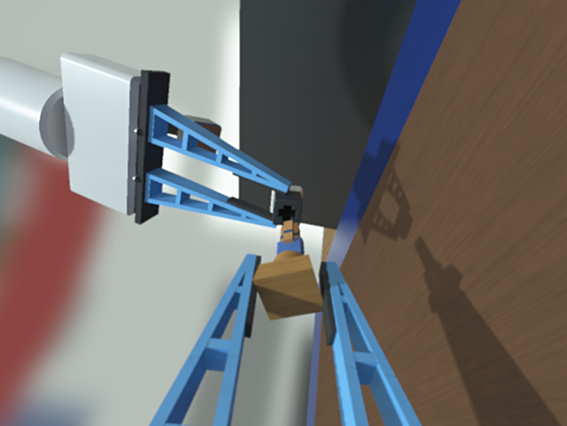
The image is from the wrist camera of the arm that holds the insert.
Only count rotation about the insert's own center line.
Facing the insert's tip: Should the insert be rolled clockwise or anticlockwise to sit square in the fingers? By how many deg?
21° anticlockwise
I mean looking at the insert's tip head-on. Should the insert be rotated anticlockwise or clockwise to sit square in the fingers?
Anticlockwise
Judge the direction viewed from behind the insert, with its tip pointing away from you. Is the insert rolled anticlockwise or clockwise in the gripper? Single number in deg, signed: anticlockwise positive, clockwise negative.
+21
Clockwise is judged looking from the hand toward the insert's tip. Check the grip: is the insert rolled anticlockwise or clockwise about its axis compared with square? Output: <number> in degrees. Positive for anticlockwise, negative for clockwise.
+21
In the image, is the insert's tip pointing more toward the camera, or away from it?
Away
